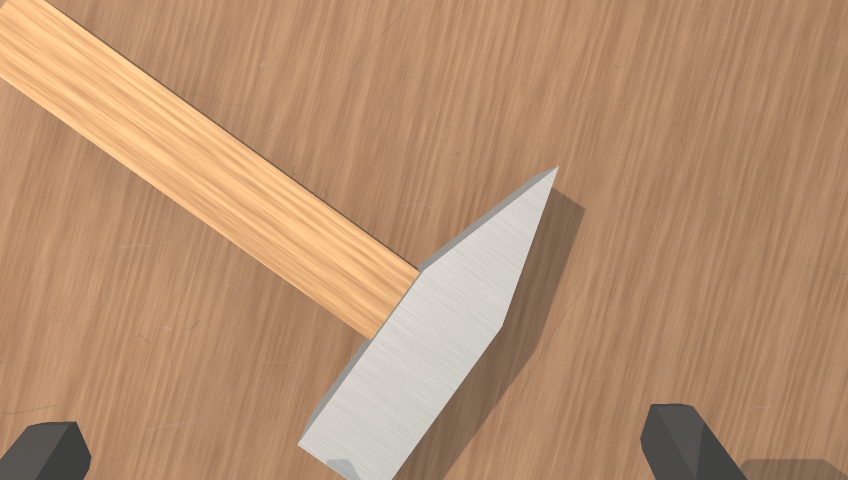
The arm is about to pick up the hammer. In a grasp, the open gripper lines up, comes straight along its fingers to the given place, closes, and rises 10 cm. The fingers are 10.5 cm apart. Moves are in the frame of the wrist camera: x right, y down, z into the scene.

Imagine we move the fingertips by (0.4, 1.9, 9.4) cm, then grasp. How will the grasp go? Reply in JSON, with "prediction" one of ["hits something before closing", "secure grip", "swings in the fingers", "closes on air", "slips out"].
{"prediction": "swings in the fingers"}

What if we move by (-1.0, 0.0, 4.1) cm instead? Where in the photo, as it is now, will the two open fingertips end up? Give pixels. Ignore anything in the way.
(141, 382) and (546, 371)

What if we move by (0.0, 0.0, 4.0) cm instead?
(179, 383) and (585, 372)
